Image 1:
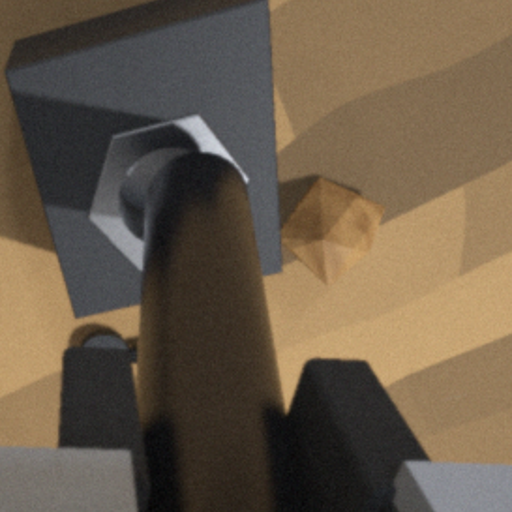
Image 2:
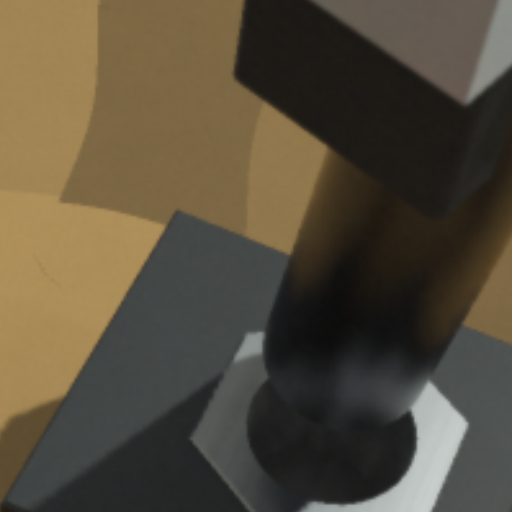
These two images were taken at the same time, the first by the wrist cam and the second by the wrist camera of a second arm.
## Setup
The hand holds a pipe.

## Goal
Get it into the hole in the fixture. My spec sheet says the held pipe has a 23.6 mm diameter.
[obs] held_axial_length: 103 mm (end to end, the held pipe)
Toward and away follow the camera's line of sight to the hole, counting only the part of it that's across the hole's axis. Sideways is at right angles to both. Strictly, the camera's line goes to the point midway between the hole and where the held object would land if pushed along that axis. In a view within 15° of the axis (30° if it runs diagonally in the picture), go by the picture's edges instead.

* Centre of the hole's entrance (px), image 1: (167,199)
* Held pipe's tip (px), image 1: (196,201)
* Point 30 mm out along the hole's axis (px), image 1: (184,249)
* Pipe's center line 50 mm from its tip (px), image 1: (203,335)
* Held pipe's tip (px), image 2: (346,352)
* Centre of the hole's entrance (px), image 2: (332,429)
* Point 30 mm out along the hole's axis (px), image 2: (367,304)
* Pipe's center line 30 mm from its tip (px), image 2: (394,248)
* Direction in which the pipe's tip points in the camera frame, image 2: [-0.13, 0.38, 0.91]
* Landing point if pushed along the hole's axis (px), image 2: (335,394)
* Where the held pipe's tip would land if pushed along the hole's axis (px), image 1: (189,186)

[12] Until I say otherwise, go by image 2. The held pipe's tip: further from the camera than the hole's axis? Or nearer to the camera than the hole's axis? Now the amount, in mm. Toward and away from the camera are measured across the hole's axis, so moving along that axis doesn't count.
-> Further, 6 mm

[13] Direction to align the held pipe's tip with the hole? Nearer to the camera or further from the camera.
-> Nearer

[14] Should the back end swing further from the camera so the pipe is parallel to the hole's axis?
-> Yes

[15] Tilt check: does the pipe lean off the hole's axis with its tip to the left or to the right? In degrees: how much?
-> Left, 4°

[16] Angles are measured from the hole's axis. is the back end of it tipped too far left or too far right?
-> right
